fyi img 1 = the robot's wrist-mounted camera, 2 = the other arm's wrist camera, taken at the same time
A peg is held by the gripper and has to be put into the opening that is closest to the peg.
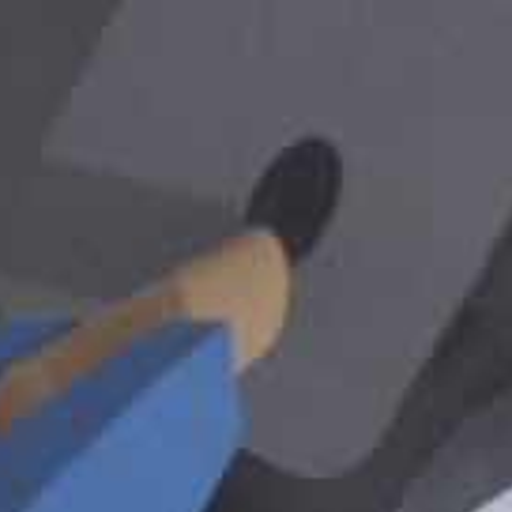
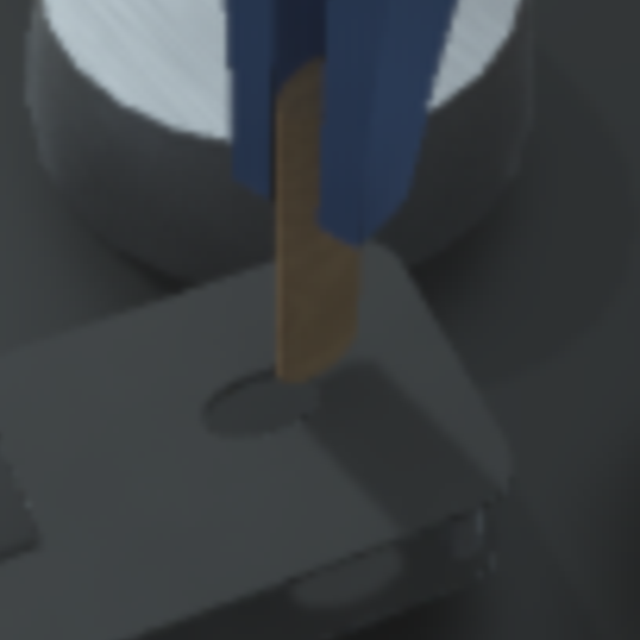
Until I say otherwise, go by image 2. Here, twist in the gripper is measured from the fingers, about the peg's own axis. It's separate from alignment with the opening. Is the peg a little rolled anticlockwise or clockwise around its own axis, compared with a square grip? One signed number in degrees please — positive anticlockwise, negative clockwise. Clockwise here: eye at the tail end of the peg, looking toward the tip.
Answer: -7

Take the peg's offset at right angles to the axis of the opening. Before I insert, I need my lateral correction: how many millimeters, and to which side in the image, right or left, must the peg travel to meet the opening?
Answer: 6.7 mm, left

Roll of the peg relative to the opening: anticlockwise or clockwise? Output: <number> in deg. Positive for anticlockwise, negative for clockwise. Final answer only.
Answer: 23

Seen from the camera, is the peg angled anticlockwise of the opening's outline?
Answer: Yes

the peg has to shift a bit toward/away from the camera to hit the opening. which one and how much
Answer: toward, 5.2 mm

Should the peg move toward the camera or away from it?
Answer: toward
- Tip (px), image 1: [254, 291]
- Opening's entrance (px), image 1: [289, 204]
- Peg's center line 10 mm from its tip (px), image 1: [221, 315]
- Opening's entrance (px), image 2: [262, 402]
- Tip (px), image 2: [316, 347]
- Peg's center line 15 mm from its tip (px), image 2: [318, 277]
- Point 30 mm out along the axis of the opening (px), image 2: [262, 260]
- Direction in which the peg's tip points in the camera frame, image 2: [0.02, 0.64, 0.77]
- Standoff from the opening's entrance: 5.0 mm
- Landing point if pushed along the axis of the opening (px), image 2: [315, 369]
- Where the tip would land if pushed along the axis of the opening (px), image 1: [269, 280]

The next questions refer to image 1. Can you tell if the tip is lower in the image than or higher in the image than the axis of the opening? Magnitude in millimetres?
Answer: 8.1 mm lower
